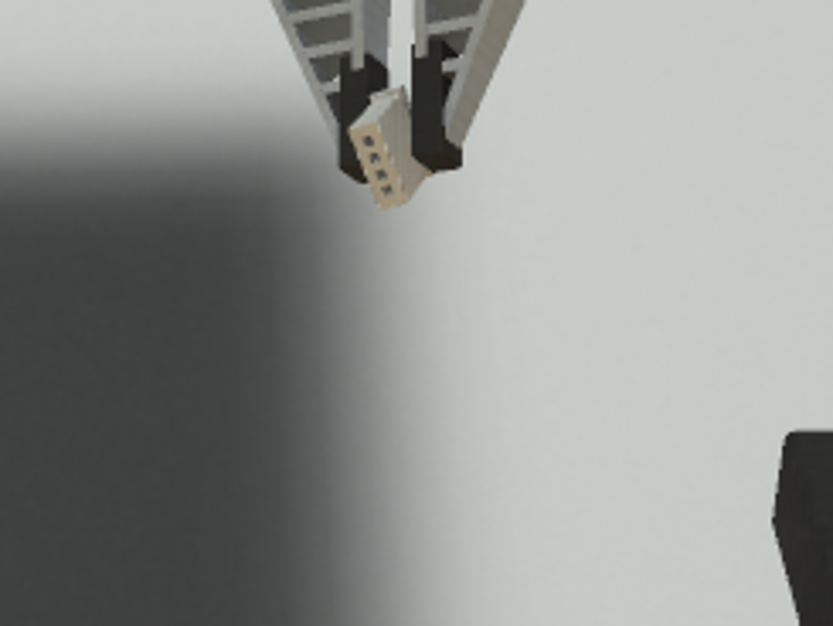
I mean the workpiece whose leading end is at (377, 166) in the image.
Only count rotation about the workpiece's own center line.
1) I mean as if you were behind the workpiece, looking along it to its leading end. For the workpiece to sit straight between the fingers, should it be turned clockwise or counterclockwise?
Counterclockwise
